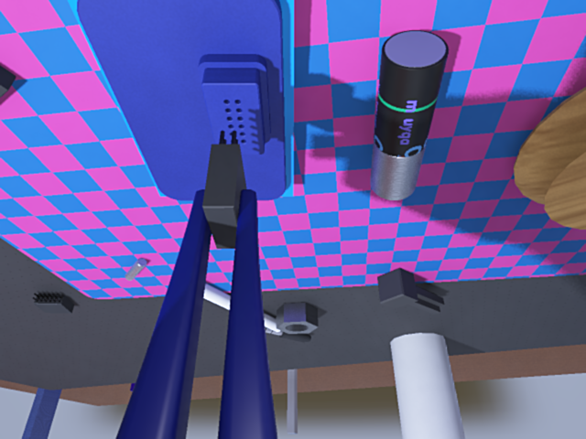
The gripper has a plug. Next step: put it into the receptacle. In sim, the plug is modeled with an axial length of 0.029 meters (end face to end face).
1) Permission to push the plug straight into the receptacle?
Yes. It's lined up and straight, so guide it straight in.
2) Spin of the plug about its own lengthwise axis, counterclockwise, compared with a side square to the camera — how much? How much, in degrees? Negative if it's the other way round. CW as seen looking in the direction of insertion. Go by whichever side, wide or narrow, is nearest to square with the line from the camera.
11
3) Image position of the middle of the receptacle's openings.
(235, 123)
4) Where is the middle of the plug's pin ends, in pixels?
(232, 152)
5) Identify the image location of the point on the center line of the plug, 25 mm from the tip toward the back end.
(225, 219)
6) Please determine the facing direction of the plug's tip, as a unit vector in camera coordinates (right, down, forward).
[-0.01, -0.84, 0.55]
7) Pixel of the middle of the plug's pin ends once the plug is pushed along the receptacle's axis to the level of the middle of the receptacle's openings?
(235, 122)
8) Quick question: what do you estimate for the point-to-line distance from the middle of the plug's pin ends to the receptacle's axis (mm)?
0.1 mm
